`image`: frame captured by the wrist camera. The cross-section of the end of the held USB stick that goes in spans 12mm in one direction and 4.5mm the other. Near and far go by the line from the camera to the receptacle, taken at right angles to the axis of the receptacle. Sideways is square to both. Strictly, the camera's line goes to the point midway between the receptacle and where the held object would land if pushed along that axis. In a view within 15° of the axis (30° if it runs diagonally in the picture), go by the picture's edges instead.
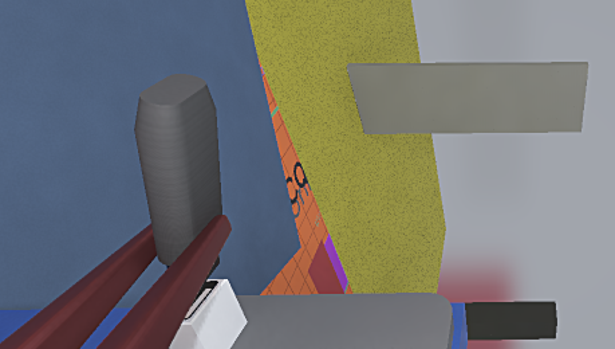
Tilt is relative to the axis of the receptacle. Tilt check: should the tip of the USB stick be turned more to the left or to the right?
right
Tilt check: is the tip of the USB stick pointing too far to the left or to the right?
left
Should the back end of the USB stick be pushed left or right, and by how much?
Left, 10.7°
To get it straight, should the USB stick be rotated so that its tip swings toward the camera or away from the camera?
Toward the camera
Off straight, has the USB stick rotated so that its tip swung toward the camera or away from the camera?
Away from the camera
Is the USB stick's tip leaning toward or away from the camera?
It's leaning away from the camera.
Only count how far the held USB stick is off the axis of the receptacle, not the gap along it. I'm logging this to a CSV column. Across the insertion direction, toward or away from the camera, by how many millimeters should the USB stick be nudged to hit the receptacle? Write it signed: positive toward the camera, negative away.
-3.0
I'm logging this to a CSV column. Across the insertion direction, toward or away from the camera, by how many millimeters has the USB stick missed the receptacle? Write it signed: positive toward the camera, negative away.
3.0
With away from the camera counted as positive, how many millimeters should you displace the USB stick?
3.0 mm
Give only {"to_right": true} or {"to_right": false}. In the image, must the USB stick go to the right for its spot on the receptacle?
{"to_right": false}
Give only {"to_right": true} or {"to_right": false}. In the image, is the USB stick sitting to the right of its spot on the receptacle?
{"to_right": true}
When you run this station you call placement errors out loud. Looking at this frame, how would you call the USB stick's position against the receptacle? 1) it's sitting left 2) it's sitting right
2
